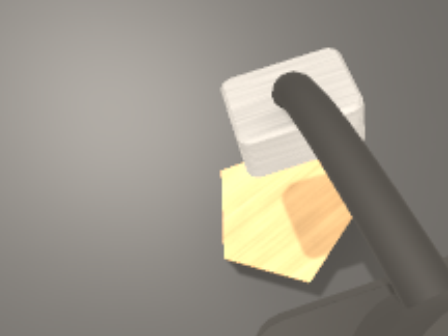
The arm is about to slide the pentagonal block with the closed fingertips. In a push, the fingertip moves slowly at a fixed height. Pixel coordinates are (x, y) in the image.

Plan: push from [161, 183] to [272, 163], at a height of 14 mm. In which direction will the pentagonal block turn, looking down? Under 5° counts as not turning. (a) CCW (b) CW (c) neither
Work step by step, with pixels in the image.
In the image, it goes mostly right.
The center of mass is at [282, 214].
The push's line passes above the center of mass.
Pushing right, above the center of mass, turns it clockwise.
Answer: b
